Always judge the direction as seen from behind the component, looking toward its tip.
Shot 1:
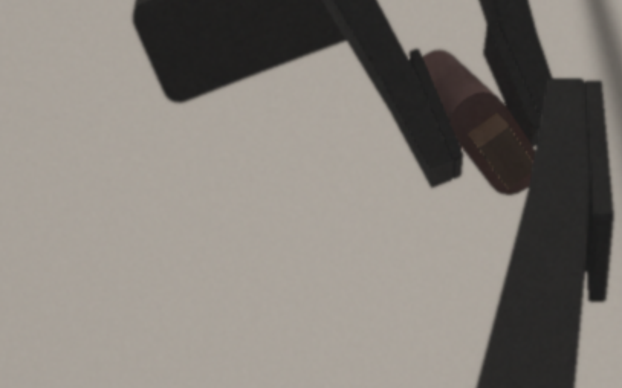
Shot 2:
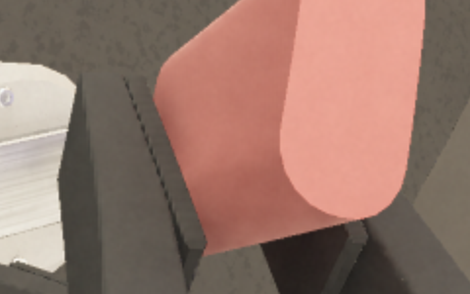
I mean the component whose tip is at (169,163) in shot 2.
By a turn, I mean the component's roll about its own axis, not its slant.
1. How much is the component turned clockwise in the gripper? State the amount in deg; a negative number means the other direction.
+16

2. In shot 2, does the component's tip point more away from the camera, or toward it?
away
